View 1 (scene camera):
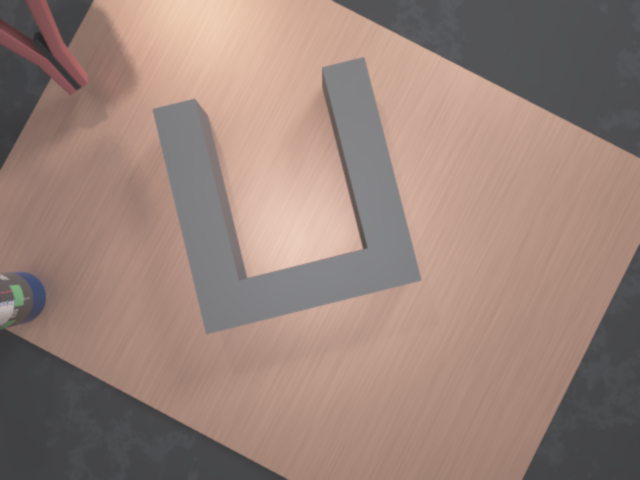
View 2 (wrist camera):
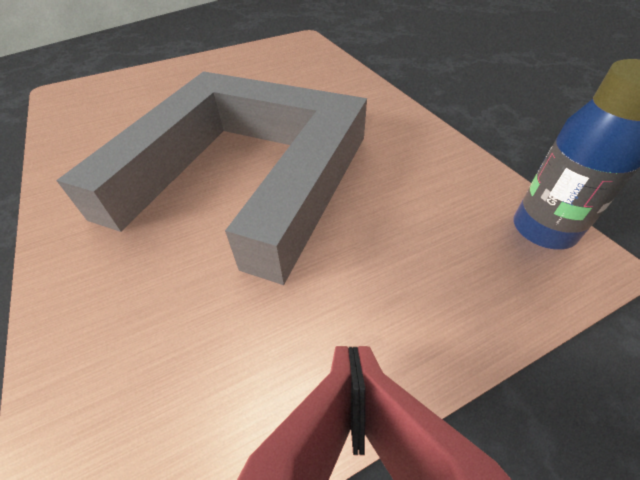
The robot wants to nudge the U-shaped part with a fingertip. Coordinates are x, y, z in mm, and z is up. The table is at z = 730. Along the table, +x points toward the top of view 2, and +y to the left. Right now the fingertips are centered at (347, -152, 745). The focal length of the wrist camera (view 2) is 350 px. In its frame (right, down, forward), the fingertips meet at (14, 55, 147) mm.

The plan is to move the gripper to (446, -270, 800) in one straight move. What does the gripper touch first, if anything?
The bottle
